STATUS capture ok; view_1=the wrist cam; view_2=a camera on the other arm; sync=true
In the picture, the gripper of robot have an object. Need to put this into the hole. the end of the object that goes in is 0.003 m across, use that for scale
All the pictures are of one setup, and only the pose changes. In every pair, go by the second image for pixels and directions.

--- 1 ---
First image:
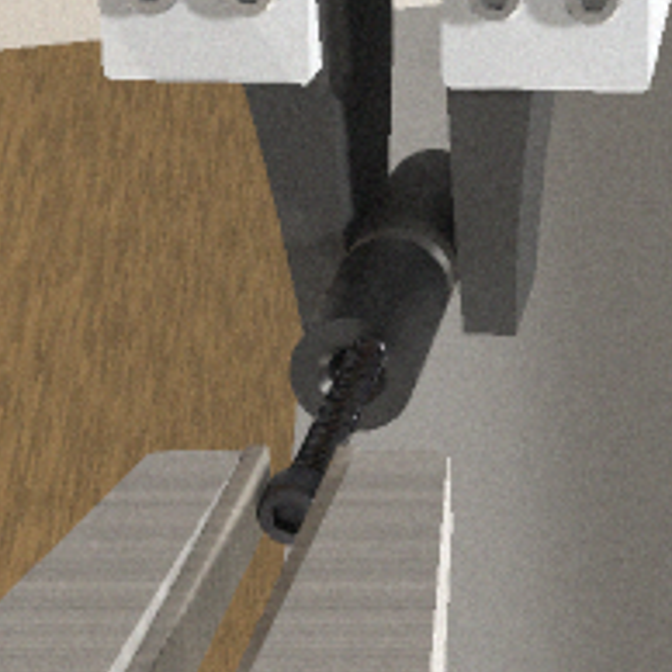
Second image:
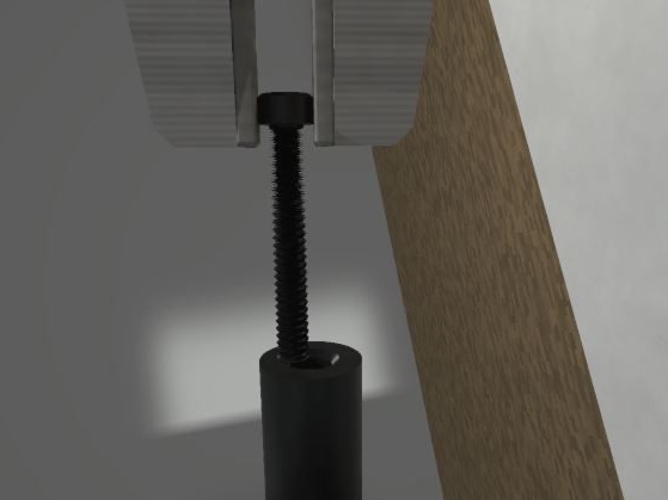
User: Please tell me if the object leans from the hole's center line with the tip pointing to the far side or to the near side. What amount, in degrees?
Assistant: 0°
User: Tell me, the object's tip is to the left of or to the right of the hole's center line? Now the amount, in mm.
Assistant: left, 1.6 mm
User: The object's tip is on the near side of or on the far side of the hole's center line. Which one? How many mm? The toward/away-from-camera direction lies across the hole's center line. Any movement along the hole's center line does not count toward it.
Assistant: near side, 2.6 mm
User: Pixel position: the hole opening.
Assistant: (310, 358)

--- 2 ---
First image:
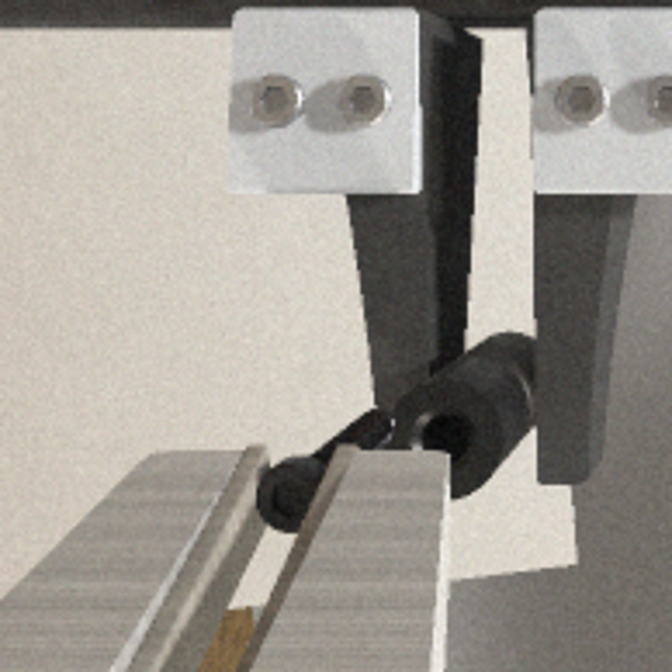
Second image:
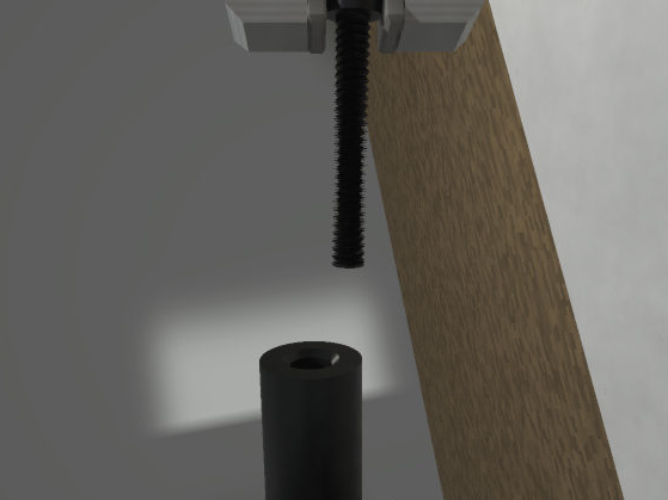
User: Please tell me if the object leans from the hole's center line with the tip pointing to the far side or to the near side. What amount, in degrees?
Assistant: near side, 2°
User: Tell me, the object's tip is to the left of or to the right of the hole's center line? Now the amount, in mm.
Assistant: right, 3.6 mm
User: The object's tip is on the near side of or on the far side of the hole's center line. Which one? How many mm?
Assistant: near side, 2.5 mm
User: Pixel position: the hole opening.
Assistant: (310, 358)

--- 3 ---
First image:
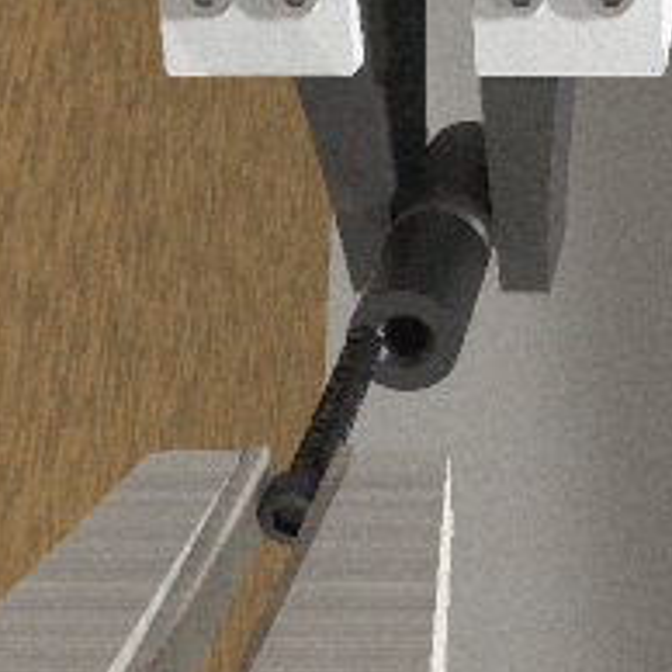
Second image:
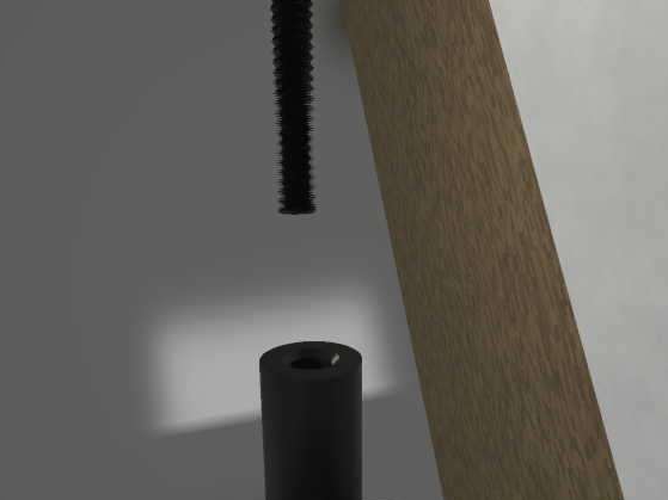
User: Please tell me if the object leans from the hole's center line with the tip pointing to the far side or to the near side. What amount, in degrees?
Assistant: 0°
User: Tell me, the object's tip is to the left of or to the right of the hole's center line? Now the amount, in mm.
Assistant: left, 0.8 mm
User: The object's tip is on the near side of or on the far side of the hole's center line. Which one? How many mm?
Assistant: near side, 9.0 mm
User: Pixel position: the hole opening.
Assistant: (310, 358)

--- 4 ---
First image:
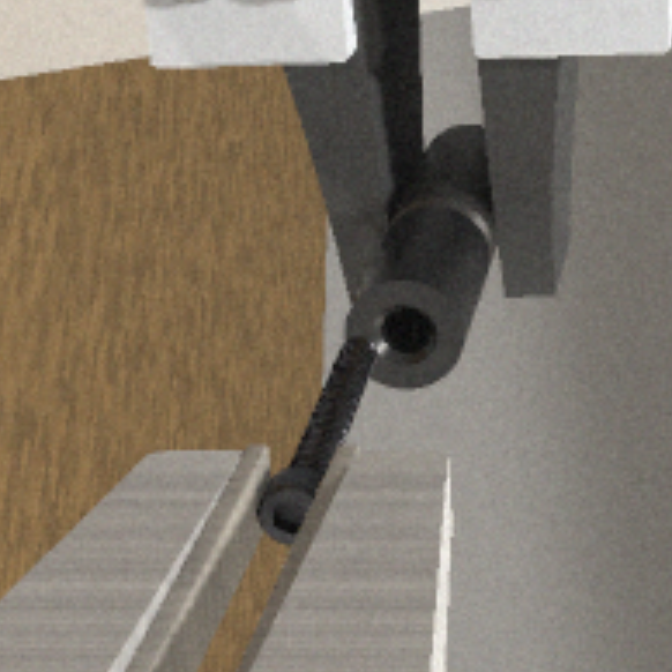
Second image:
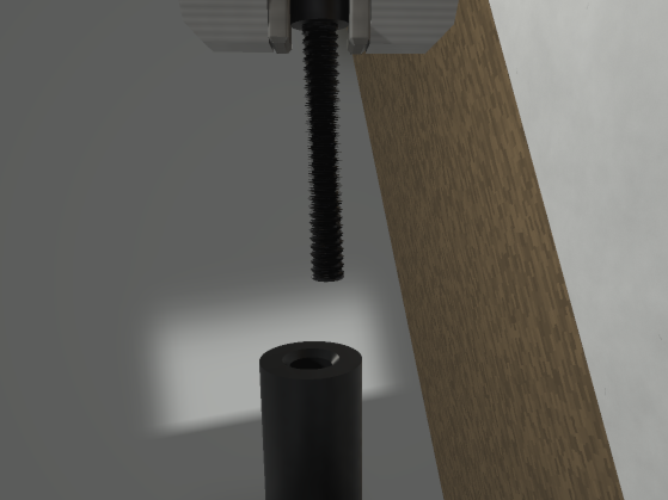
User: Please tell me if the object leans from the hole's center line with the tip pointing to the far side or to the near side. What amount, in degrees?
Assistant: 0°
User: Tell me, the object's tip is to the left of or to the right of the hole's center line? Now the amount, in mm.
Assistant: right, 1.7 mm
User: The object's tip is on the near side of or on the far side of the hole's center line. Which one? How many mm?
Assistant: near side, 3.0 mm
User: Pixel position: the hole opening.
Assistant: (310, 358)
